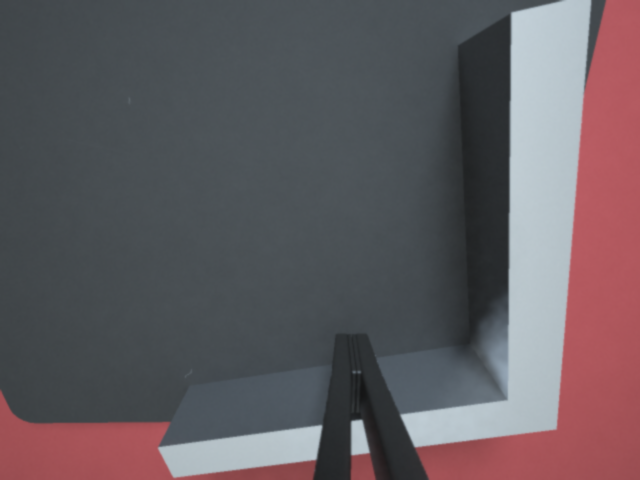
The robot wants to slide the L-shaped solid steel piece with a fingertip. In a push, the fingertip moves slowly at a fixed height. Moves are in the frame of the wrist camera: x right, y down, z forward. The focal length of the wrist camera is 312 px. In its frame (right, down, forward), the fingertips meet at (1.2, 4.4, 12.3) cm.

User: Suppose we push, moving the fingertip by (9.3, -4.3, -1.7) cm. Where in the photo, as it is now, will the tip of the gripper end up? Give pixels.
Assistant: (628, 243)

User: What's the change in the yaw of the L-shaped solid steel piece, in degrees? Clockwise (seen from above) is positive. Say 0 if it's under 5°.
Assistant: 0

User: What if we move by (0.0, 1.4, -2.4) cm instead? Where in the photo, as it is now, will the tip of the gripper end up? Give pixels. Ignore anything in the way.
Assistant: (358, 424)
